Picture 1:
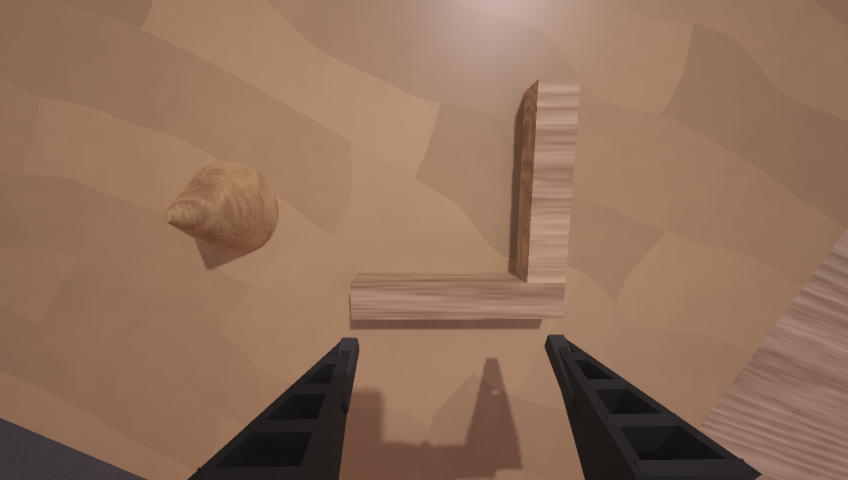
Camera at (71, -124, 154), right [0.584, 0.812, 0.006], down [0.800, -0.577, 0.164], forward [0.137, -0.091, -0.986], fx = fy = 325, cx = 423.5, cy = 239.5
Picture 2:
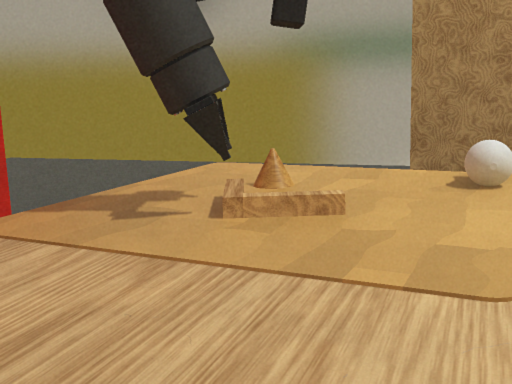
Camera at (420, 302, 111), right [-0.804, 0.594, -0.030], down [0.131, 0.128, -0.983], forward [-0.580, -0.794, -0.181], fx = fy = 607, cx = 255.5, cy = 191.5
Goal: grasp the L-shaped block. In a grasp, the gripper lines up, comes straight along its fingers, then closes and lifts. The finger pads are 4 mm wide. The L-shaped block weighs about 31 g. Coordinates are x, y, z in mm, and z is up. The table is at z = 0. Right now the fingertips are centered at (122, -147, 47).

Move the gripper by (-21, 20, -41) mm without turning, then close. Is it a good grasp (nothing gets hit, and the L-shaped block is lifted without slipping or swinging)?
No.

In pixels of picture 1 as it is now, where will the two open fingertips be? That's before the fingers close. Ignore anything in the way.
(382, 242) and (525, 240)
